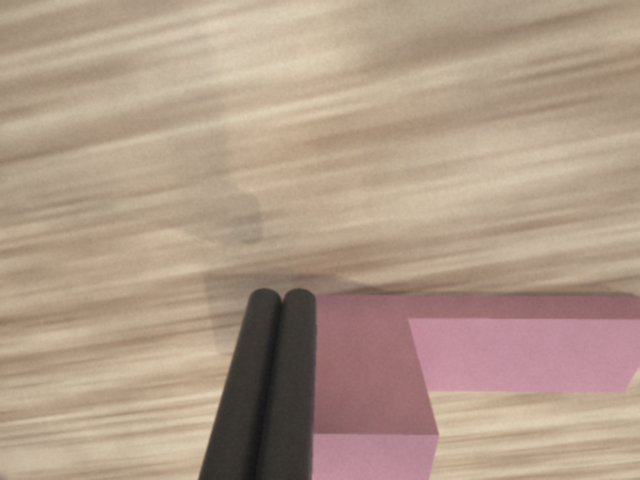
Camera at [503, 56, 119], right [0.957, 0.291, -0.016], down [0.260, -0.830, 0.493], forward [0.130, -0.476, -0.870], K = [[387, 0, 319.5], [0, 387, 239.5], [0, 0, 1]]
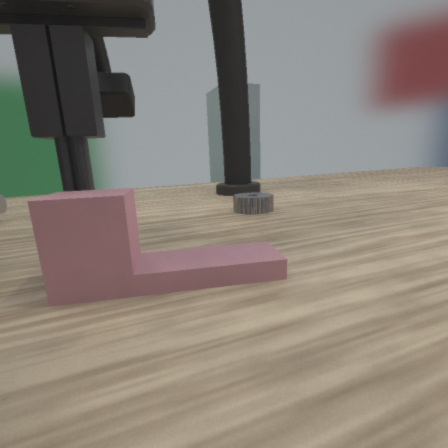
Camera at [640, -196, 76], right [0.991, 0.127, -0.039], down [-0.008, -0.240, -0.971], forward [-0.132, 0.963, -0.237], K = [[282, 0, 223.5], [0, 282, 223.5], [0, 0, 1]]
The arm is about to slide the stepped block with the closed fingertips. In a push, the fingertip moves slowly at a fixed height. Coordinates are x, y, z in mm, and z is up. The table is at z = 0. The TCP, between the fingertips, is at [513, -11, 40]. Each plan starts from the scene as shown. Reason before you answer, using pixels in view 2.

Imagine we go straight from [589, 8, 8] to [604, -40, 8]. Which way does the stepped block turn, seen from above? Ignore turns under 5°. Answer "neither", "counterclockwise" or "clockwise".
Center of mass: [133, 249]
Path: [196, 246] to [202, 271]
Looking along the push, its line passes 41 mm left of the center of mass.
Pushing on the left turns it clockwise.
Answer: clockwise

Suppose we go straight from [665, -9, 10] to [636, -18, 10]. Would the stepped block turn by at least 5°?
Center of mass: [133, 249]
Path: [299, 251] to [256, 255]
The line of the push goes through the center of mass.
That leaves almost no lever to turn it.
Answer: No

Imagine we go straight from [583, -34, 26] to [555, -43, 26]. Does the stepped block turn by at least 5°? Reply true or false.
Center of mass: [133, 249]
Path: [169, 240] to [120, 244]
Looking along the push, its line passes 1 mm right of the center of mass.
That leaves almost no lever to turn it.
Answer: false

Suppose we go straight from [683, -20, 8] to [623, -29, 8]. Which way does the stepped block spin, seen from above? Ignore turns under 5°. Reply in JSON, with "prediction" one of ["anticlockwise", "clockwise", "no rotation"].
Center of mass: [133, 249]
Path: [331, 260] to [234, 264]
Looking along the push, its line passes 4 mm right of the center of mass.
That leaves almost no lever to turn it.
Answer: {"prediction": "no rotation"}

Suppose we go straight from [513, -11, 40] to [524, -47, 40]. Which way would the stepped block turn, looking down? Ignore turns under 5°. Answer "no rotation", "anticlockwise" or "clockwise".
Center of mass: [133, 249]
Path: [83, 212] to [64, 224]
Looking along the push, its line passes 38 mm right of the center of mass.
Pushing on the right turns it counterclockwise.
Answer: anticlockwise

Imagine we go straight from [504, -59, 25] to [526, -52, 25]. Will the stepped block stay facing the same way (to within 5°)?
Center of mass: [133, 249]
Path: [22, 253] to [66, 250]
The line of the push goes through the center of mass.
That leaves almost no lever to turn it.
Answer: Yes

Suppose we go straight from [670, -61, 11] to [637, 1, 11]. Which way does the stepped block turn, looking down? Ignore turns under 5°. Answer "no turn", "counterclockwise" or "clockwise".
Center of mass: [133, 249]
Path: [322, 284] to [258, 246]
Looking along the push, its line passes 86 mm right of the center of mass.
Pushing on the right turns it counterclockwise.
Answer: counterclockwise
